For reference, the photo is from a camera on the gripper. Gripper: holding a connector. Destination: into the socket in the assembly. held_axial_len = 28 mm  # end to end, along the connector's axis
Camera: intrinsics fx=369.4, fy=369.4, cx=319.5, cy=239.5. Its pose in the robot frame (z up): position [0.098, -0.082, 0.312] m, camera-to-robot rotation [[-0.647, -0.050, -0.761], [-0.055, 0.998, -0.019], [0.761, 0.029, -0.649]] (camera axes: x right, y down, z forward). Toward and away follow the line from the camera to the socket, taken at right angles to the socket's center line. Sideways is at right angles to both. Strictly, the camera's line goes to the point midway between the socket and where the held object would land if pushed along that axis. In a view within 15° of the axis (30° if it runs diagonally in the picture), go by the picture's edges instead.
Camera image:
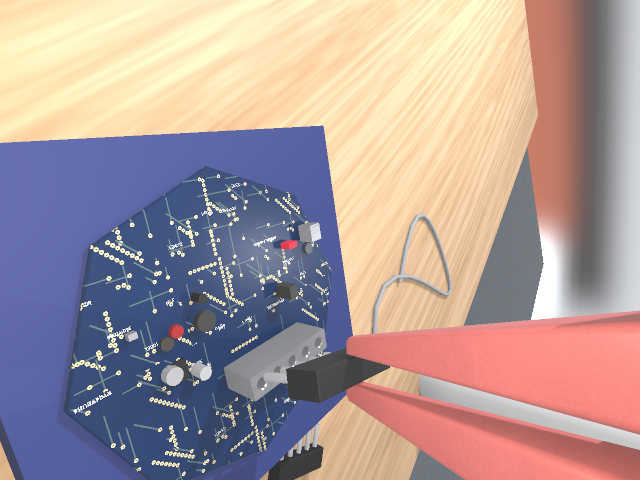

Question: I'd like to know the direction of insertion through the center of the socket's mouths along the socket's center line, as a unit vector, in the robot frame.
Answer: [0.00, 0.00, -1.00]
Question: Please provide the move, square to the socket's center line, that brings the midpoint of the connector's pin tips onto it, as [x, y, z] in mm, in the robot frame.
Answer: [-1.1, -0.3, 0.0]
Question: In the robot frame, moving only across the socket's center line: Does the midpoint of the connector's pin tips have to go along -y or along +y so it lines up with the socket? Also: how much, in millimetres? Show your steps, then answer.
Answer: Move down in the image ≈ -0.7 mm, along [0.40, 0.92, 0.00]
Move farther from the camera ≈ 0.8 mm, along [-0.92, 0.40, 0.00]
y: -0.7 × 0.92 + 0.8 × 0.4 = -0.3 mm
Final answer: -y, 0.3 mm
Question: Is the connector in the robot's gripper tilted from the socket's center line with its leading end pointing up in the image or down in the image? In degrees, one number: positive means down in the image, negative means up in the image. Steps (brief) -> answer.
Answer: Leading end at (298, 365)
20 mm back along its center line: (339, 368)
If it were straight, that would be at (339, 379)
The difference has a component of 10.8 px up in the image
At about 3.02 px/mm, that's 10.8 / 3.02 = 3.6 mm
Its rear end leans asin(3.6 / 20) = 10° that way, so its leading end points down in the image
Final answer: +10
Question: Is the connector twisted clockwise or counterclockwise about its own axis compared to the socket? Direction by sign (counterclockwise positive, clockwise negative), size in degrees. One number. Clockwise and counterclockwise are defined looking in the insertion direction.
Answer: -16
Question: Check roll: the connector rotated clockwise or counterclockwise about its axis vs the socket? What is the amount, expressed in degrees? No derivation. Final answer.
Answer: Clockwise, 16°
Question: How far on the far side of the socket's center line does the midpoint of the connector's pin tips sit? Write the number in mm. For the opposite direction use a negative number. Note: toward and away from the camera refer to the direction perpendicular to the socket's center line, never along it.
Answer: -0.8
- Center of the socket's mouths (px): (292, 361)
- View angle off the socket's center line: 49°
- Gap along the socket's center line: 4.0 mm
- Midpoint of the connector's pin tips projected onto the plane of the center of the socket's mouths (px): (290, 362)
